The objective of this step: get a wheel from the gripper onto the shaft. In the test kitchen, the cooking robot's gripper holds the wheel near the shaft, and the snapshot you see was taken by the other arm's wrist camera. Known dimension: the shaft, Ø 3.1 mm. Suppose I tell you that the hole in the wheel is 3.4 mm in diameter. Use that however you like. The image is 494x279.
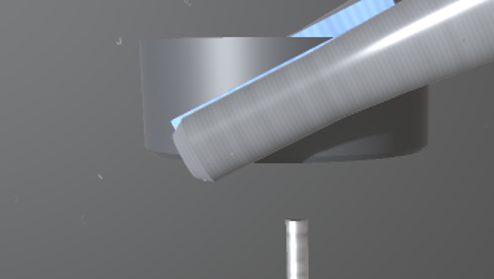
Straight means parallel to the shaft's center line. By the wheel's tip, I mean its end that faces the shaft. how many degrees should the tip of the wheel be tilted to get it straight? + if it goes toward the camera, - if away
-3°
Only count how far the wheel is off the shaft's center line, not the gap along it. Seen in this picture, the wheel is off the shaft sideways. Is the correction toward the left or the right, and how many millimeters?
Toward the right, 1 mm
